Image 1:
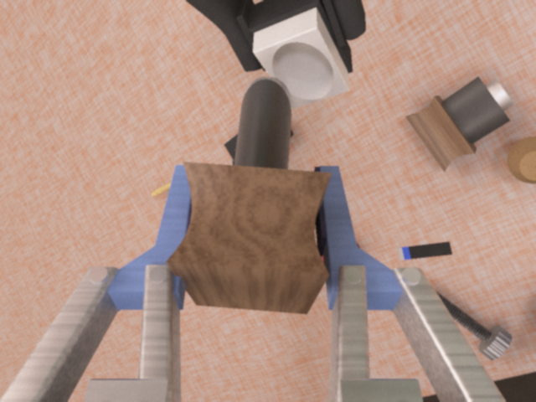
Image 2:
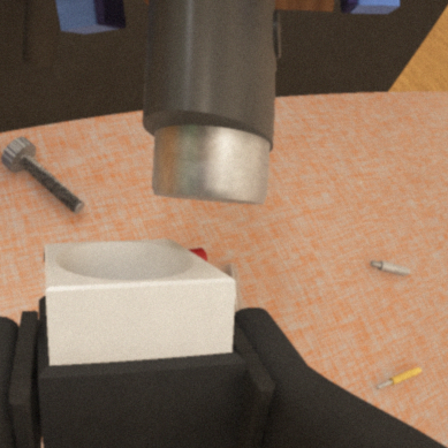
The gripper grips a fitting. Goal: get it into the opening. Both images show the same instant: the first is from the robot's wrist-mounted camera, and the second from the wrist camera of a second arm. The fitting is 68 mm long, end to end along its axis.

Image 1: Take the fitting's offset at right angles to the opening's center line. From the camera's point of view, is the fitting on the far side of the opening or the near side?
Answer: The far side

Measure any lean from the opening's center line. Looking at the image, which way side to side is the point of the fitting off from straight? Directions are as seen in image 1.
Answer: Right

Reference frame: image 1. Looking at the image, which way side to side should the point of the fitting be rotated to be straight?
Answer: Left

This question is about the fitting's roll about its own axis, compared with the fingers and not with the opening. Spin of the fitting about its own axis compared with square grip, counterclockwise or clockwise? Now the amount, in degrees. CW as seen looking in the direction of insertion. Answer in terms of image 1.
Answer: 0°

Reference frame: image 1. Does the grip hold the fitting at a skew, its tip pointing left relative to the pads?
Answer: No

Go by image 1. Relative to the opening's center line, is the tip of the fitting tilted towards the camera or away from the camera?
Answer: Towards

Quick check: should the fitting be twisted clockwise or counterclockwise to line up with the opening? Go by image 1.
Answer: counterclockwise

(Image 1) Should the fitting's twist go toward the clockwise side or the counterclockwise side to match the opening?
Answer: counterclockwise
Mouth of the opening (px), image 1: (303, 72)
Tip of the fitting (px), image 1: (267, 98)
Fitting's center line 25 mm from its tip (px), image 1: (262, 161)
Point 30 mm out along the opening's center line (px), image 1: (304, 141)
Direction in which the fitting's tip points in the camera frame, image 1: [0.08, -0.91, 0.40]
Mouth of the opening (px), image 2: (123, 257)
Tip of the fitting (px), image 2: (210, 199)
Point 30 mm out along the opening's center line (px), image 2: (118, 51)
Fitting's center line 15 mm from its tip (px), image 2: (215, 98)
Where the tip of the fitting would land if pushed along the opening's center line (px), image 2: (209, 256)
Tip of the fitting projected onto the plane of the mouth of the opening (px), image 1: (268, 80)
